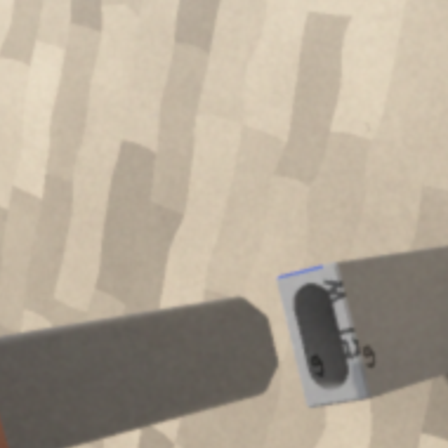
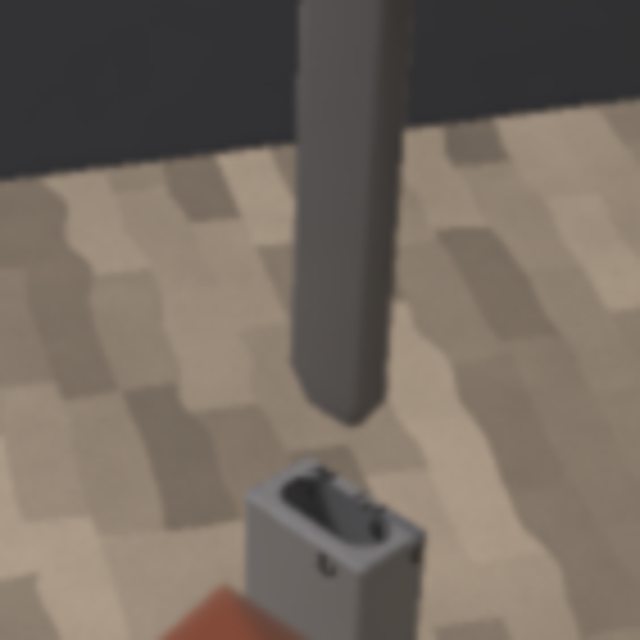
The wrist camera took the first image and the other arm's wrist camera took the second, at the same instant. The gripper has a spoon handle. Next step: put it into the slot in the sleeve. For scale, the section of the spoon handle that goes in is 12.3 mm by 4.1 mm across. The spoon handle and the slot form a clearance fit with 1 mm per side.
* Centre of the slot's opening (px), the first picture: [320, 336]
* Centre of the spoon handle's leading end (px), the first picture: [265, 341]
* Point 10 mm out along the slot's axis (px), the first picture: [278, 346]
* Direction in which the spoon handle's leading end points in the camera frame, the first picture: [0.70, -0.02, 0.71]
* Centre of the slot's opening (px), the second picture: [335, 511]
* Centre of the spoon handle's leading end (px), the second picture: [335, 410]
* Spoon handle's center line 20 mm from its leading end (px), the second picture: [344, 241]
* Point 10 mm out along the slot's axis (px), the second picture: [339, 435]
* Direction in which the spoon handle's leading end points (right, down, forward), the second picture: [0.03, 0.71, 0.70]
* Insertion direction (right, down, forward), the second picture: [0.03, 0.71, 0.70]
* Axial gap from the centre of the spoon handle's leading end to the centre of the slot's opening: 12.7 mm
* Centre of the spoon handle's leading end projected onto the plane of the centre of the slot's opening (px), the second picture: [330, 506]
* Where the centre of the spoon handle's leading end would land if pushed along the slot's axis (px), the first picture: [320, 329]

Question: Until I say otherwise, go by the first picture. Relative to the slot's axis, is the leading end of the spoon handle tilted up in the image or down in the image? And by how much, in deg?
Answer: 0.1° down

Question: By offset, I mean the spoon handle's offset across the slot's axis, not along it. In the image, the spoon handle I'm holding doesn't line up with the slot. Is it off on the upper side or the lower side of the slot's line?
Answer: upper

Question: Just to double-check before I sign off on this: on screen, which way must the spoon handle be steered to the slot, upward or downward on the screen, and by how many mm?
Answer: Downward, 0.9 mm
